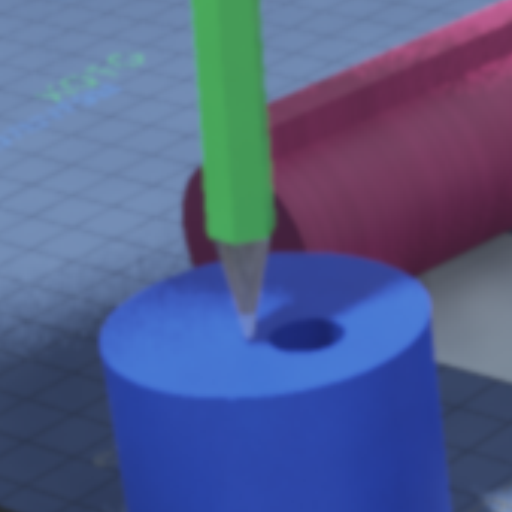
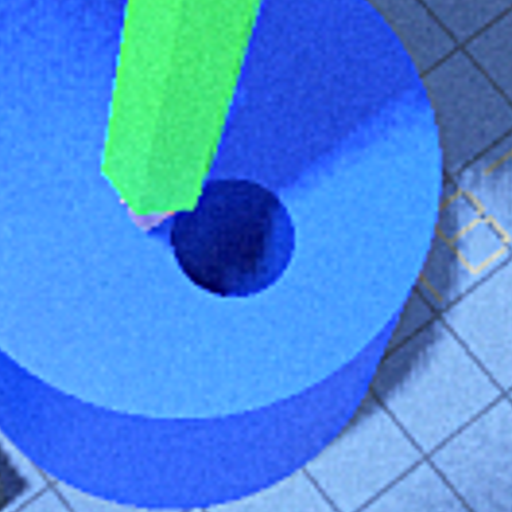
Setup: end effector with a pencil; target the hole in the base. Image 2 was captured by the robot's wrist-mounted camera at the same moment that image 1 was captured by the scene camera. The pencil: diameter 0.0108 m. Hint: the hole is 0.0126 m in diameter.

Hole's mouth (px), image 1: [306, 335]
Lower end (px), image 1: [248, 337]
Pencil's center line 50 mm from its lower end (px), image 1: [228, 36]
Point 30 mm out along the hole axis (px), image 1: [284, 161]
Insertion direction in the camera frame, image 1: [0.08, 0.87, 0.49]
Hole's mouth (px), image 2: [233, 237]
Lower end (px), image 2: [143, 227]
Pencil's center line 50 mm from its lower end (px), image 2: [189, 27]
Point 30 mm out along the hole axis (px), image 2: [249, 133]
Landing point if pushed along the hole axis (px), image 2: [143, 230]
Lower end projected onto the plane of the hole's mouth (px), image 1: [249, 344]
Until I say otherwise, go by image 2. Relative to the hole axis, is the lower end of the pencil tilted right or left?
Left
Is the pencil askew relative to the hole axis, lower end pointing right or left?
Left
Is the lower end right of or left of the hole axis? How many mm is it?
Left, 9.1 mm
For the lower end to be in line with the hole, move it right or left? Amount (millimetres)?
Right, 9.1 mm
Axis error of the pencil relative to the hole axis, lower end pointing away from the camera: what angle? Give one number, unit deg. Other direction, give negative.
-1
